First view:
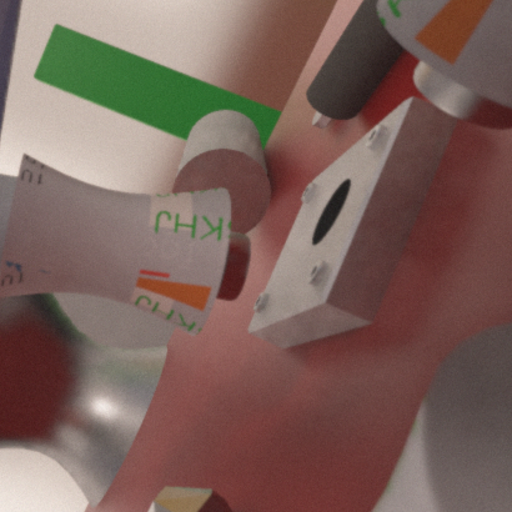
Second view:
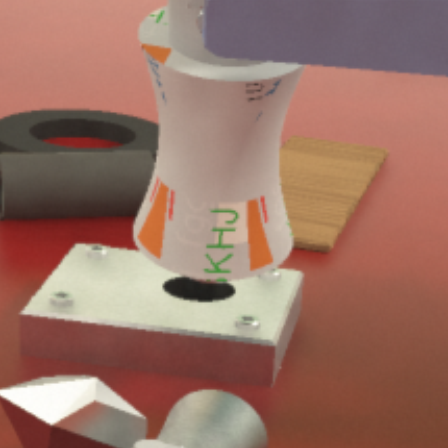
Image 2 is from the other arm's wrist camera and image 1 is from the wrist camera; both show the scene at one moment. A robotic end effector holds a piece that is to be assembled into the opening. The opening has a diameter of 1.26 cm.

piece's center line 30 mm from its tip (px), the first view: (61, 235)
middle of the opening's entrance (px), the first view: (330, 212)
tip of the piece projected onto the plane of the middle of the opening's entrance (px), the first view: (302, 295)
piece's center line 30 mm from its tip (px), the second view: (222, 94)
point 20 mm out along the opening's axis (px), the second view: (205, 175)
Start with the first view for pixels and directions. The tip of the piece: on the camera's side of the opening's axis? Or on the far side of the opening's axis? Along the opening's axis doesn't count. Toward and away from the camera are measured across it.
camera's side
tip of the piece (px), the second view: (211, 263)
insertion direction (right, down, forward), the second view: [-0.09, 0.89, 0.45]
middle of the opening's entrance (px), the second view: (199, 288)
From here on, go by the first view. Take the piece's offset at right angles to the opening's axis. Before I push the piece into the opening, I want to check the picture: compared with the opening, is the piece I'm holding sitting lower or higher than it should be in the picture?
lower
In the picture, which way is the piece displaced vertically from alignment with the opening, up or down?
Down
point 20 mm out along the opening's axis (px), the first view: (220, 167)
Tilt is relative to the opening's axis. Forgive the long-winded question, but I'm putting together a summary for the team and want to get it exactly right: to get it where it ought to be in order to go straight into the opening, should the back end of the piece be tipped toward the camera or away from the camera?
Away
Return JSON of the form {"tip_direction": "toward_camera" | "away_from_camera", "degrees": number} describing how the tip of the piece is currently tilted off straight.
{"tip_direction": "away_from_camera", "degrees": 7}
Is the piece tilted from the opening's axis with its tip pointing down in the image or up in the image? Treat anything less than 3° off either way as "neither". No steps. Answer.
up
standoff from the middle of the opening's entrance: 11 mm
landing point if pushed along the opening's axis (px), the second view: (207, 326)
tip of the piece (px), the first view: (239, 268)
